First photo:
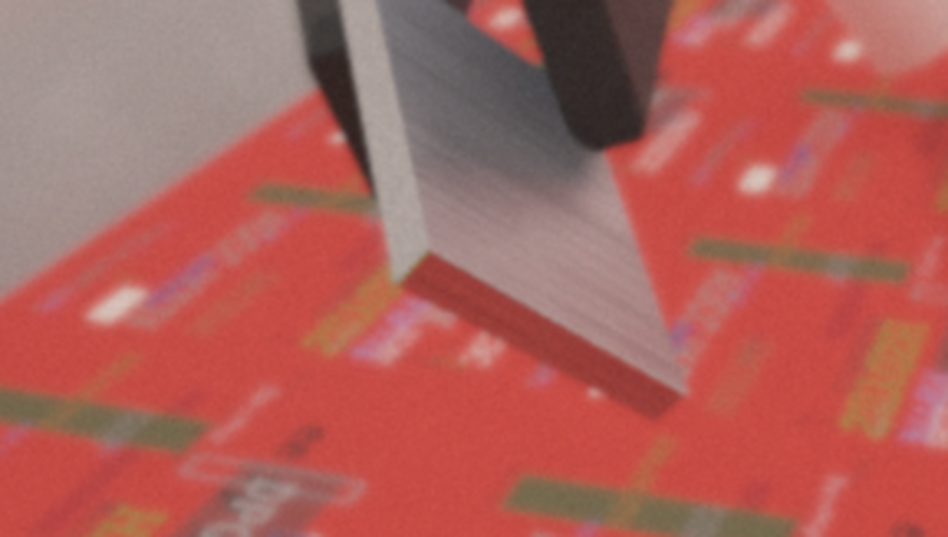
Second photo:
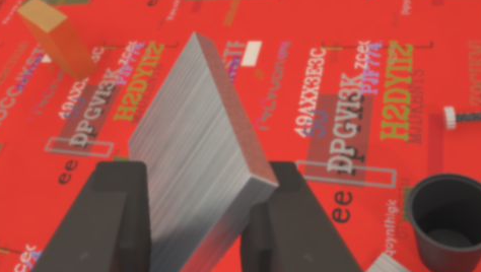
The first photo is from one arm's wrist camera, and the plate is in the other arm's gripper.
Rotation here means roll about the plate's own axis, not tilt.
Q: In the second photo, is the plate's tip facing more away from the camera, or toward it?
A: Away
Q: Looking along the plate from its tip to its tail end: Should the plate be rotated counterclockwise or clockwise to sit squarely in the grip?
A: Clockwise
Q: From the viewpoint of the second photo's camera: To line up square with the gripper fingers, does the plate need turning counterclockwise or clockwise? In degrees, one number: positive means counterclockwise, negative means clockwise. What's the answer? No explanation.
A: 31
